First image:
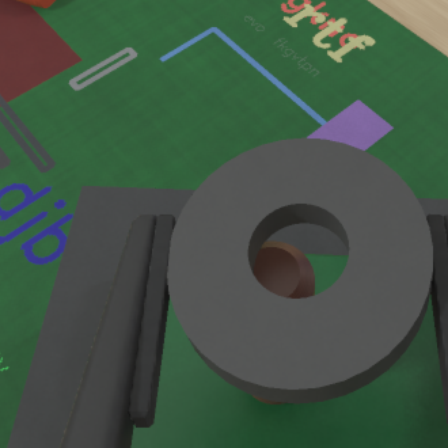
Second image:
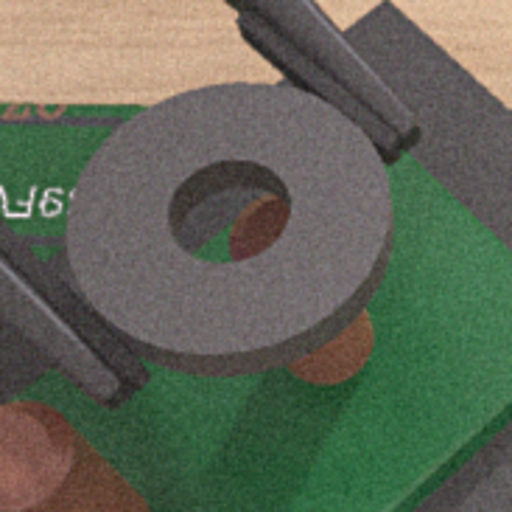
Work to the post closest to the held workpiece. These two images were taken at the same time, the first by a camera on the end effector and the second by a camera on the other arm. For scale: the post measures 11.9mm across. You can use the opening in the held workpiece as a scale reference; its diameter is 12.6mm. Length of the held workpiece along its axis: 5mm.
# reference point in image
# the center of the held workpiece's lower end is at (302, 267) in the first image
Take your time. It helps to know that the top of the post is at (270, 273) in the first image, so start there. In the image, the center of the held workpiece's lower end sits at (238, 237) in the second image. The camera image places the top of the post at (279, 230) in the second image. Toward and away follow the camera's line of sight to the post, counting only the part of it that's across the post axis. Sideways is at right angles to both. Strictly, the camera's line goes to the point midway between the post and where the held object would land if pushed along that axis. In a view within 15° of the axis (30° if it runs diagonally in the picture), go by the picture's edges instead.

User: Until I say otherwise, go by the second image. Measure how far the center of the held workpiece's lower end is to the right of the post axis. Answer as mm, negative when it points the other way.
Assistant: -4.3

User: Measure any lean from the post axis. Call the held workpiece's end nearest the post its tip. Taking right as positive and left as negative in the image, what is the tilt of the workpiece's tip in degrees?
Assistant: -4°

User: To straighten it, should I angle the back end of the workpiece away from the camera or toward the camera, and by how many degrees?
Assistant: Toward the camera, 4 degrees

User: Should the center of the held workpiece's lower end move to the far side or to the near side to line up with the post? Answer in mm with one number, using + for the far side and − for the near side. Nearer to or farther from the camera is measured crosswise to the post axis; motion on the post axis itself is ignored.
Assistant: 0.6

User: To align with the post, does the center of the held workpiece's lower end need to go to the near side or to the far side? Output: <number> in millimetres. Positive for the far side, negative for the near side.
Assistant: 0.6
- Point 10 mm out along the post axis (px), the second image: (260, 187)
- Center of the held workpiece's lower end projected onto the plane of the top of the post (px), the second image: (245, 250)
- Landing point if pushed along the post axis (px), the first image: (302, 279)
